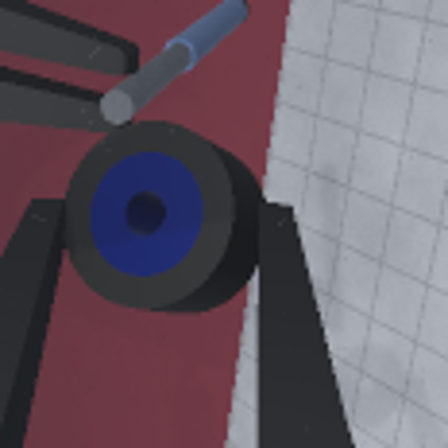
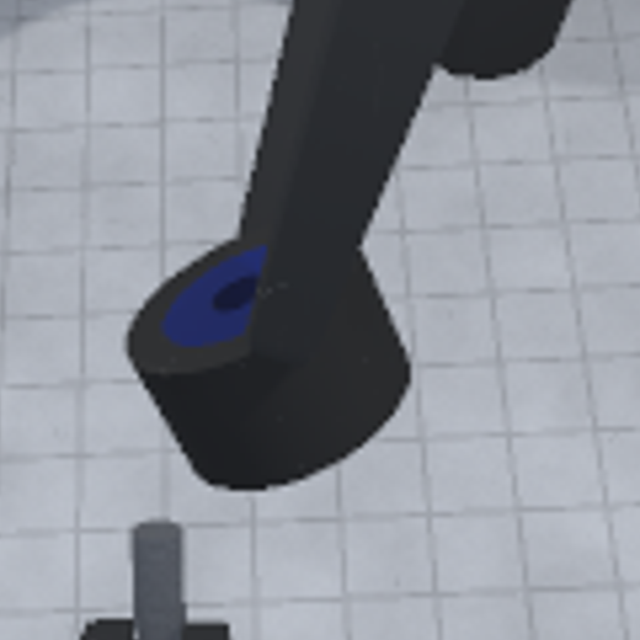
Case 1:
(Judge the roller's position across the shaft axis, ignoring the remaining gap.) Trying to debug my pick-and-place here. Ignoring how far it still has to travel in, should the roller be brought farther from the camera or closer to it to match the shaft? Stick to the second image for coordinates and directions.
Closer
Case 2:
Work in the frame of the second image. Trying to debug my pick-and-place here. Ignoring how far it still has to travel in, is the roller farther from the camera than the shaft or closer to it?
Farther
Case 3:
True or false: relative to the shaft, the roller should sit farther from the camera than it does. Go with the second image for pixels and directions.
False
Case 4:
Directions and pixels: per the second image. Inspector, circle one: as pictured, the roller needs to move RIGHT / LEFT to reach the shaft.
Left
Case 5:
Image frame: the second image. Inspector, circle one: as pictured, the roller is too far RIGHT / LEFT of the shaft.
Right
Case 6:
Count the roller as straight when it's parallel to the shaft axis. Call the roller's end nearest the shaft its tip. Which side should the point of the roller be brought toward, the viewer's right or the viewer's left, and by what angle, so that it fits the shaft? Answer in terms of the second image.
The viewer's left, 24.7°
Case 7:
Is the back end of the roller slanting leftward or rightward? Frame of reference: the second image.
It slants leftward.
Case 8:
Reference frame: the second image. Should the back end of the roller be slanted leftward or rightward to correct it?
It should be slanted rightward.
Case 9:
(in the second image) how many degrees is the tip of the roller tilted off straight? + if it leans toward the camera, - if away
-15.2°
